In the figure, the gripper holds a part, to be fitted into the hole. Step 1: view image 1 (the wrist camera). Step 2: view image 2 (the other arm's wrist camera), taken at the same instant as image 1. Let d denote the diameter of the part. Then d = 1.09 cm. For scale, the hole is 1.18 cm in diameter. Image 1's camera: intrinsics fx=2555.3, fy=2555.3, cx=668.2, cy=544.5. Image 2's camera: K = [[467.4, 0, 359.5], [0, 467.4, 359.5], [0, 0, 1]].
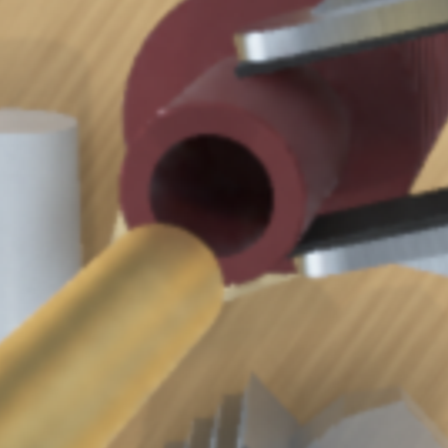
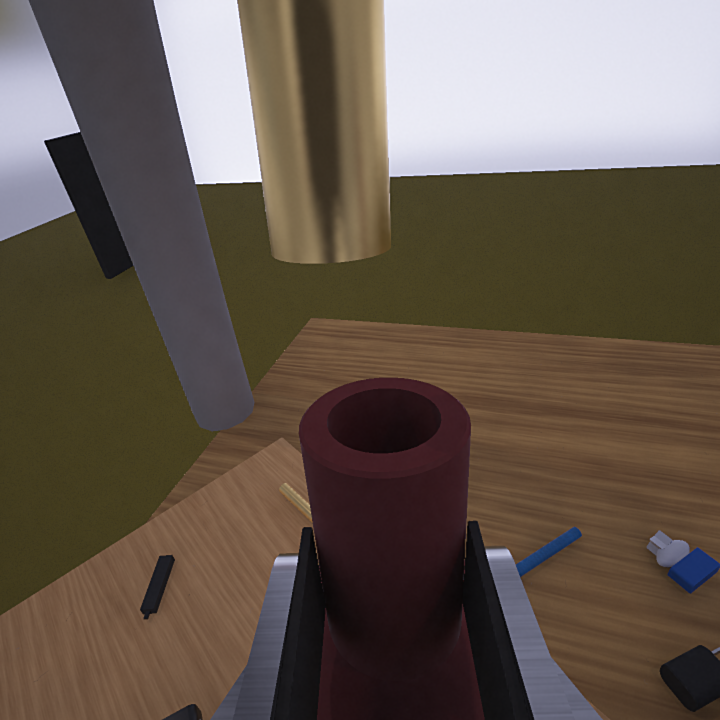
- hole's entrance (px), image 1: (211, 196)
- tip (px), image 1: (161, 285)
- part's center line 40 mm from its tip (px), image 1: (33, 414)
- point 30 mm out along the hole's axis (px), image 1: (145, 271)
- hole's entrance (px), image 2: (383, 417)
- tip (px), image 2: (331, 248)
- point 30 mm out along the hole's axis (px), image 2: (365, 81)
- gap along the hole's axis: 17 mm
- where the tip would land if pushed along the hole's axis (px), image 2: (346, 406)
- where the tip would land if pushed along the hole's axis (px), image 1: (198, 242)
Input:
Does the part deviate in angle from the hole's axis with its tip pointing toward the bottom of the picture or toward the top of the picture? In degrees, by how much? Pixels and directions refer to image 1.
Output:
down, 0.2°
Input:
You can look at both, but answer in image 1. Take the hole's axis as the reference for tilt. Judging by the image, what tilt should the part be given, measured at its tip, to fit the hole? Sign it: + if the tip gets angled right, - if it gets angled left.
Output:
-1.9°
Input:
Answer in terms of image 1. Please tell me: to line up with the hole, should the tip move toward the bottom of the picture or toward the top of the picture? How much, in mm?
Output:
up, 4 mm
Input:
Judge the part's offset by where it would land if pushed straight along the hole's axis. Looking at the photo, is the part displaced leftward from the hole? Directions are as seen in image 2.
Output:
Yes
